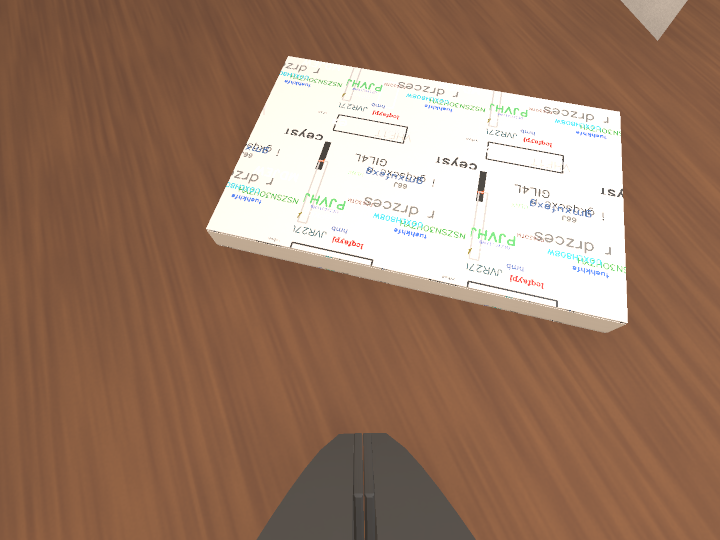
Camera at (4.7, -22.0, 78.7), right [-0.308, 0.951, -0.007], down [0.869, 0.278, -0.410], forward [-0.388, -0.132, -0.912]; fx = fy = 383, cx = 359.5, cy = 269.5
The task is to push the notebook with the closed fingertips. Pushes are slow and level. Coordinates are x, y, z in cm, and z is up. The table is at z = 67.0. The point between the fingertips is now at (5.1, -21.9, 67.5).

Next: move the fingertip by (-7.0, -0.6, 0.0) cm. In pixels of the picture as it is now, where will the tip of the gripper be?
(410, 234)

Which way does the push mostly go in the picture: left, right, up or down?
up

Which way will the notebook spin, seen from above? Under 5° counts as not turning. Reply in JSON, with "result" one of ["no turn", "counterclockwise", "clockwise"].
{"result": "no turn"}

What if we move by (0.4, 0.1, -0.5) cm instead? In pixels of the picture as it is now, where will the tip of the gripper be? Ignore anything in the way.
(362, 479)
